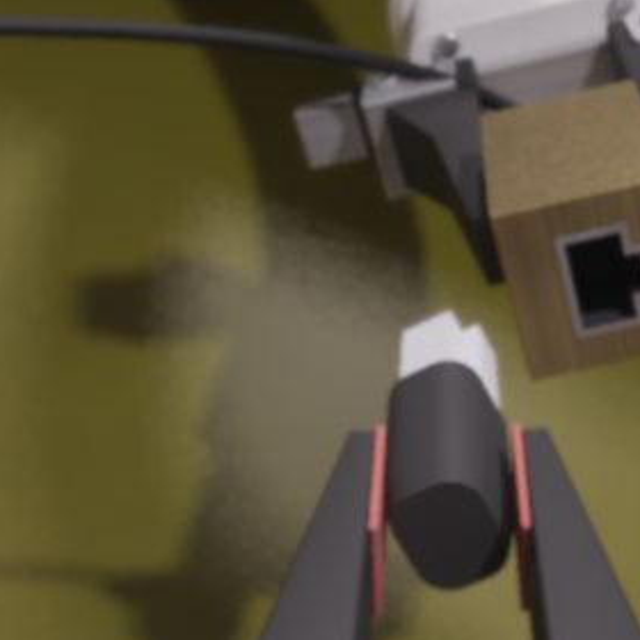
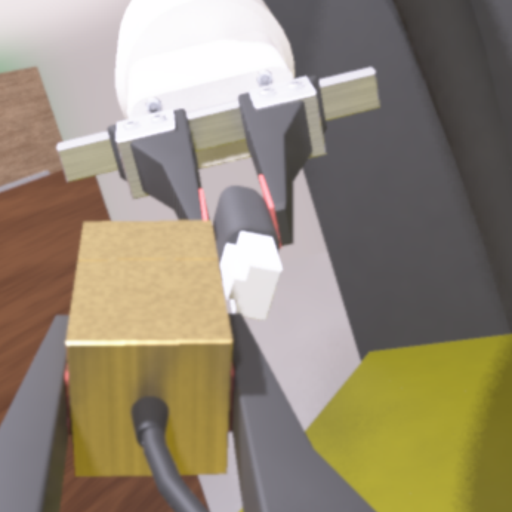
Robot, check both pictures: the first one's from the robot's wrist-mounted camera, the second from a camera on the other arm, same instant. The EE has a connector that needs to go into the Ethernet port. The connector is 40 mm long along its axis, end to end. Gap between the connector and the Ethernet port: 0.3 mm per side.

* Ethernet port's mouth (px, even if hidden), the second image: [148, 278]
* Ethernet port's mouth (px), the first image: [601, 281]
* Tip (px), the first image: [447, 357]
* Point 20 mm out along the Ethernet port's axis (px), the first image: [620, 353]

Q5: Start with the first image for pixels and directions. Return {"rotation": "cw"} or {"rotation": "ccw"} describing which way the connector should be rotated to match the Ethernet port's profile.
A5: {"rotation": "cw"}

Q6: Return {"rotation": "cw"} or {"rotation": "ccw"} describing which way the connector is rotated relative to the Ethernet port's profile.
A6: {"rotation": "ccw"}

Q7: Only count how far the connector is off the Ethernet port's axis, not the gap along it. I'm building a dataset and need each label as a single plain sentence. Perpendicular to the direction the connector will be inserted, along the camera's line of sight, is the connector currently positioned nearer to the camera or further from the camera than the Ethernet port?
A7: It is positioned further from the camera.
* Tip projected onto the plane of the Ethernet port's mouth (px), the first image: [447, 350]
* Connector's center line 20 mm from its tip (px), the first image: [448, 436]
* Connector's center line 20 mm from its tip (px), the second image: [246, 248]
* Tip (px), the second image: [257, 293]
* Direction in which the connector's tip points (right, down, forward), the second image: [0.01, 0.45, -0.89]
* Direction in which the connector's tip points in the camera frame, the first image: [-0.04, -0.46, 0.89]
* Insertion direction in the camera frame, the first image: [-0.04, -0.46, 0.89]
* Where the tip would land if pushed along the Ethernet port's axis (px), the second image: [258, 298]

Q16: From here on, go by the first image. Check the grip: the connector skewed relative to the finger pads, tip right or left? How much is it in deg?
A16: 0 deg
